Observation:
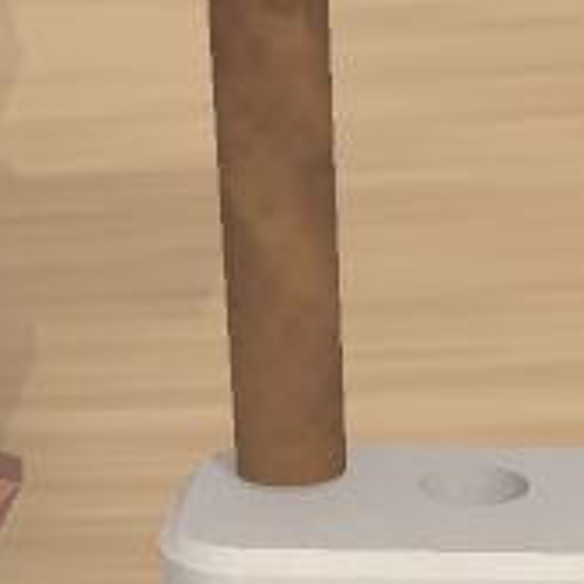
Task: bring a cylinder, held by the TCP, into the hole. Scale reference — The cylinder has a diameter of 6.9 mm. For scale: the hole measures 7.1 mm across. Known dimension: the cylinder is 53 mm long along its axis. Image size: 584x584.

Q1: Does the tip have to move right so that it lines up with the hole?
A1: Yes
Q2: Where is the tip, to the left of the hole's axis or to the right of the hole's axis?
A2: Left
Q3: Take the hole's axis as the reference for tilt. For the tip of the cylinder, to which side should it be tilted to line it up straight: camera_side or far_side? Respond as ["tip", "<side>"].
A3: ["tip", "far_side"]
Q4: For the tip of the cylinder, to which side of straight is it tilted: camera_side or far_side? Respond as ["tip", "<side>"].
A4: ["tip", "camera_side"]
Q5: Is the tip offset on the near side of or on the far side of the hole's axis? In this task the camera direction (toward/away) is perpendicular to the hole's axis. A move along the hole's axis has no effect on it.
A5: Far side
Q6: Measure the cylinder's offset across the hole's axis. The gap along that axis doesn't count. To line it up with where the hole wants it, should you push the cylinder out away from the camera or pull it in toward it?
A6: Pull in
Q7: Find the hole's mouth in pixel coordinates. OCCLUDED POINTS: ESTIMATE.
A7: [473, 484]
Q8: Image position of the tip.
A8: [291, 470]
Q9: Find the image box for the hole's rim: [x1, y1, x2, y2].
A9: [417, 465, 529, 505]
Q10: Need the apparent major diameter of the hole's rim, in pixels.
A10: 112 px
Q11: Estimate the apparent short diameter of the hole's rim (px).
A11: 41 px
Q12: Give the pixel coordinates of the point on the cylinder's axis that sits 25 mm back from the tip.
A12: [270, 53]
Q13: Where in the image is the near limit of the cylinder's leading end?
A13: [289, 486]
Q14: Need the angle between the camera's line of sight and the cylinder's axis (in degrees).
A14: 72.8°
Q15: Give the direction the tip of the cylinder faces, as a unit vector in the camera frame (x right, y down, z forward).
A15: [0.00, 0.92, 0.40]
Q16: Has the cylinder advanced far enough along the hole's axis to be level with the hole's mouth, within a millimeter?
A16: Yes
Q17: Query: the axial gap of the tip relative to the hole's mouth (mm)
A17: 0 mm
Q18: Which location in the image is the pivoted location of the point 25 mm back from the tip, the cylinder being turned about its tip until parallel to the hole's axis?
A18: [276, 56]
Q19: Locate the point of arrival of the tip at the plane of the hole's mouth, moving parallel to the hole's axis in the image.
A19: [292, 475]
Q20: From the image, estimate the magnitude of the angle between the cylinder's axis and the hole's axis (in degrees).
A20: 3.4°
